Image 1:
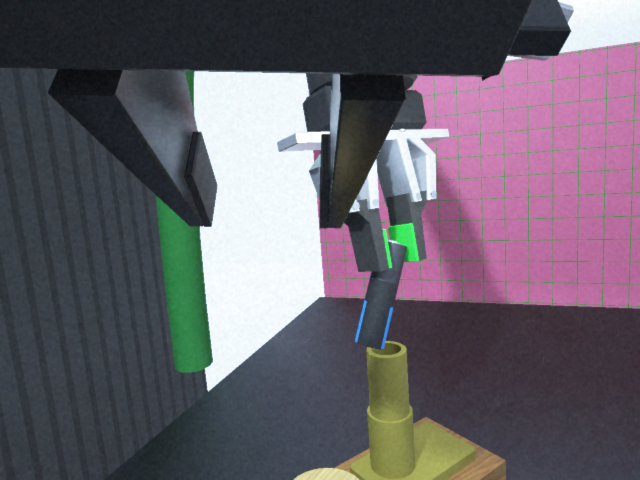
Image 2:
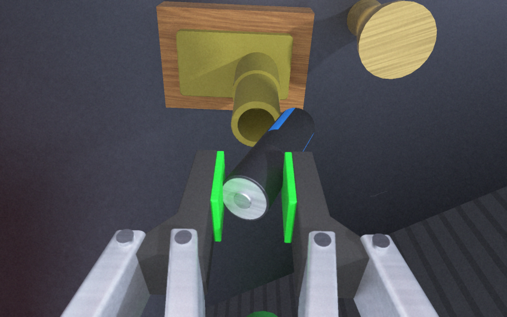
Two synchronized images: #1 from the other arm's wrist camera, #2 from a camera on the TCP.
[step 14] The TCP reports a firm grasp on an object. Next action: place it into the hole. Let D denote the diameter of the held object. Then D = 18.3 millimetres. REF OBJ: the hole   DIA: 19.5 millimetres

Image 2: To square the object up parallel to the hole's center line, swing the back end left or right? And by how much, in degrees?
21° right

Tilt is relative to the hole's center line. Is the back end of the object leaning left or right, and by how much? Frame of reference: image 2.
Left, 21°

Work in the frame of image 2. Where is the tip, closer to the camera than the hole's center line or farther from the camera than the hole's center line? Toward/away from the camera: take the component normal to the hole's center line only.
Closer

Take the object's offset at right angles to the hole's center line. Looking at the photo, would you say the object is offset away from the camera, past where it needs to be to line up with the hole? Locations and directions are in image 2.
No

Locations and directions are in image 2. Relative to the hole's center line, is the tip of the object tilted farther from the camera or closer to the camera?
Farther
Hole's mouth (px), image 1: (386, 348)
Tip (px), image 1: (369, 345)
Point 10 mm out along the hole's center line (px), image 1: (385, 334)
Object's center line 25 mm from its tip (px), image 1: (378, 305)
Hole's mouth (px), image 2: (256, 125)
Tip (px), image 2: (296, 125)
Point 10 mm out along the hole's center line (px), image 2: (256, 134)
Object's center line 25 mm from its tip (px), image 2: (280, 147)
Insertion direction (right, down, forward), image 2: [0.01, -0.52, 0.85]
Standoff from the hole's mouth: 10.2 mm
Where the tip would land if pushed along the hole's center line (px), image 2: (294, 116)
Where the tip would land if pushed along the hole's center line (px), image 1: (370, 360)

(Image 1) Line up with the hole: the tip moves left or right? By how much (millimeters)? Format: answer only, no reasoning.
10.6 mm right

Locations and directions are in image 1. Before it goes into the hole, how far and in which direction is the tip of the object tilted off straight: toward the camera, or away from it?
14° toward the camera

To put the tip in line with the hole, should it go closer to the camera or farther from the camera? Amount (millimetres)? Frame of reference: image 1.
17.1 mm farther

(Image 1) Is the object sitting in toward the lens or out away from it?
in
